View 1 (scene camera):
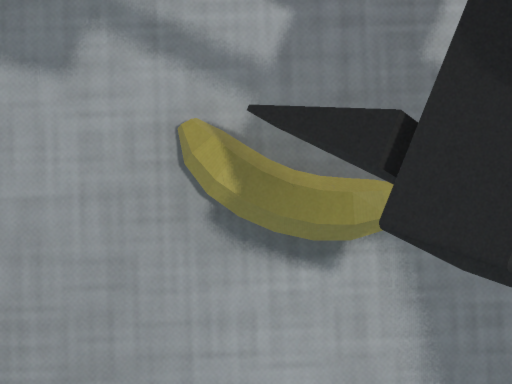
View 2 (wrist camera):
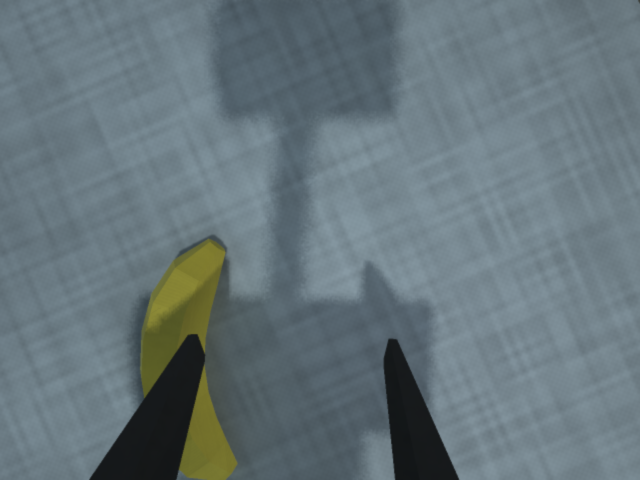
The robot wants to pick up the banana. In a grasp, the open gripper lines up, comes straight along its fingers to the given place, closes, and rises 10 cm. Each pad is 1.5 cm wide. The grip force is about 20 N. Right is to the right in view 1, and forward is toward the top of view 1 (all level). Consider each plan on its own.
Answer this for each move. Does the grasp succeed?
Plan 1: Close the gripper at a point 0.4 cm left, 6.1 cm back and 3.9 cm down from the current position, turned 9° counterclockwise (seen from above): Yes
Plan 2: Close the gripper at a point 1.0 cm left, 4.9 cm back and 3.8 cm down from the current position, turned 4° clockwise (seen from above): Yes
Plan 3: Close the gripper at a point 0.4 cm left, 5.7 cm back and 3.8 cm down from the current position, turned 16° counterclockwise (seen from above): Yes
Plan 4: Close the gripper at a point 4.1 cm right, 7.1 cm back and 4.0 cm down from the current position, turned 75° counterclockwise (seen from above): No
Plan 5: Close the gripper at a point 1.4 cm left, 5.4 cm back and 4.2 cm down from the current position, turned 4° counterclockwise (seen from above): Yes
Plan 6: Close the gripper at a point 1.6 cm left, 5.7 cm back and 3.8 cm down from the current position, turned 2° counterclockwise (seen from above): Yes
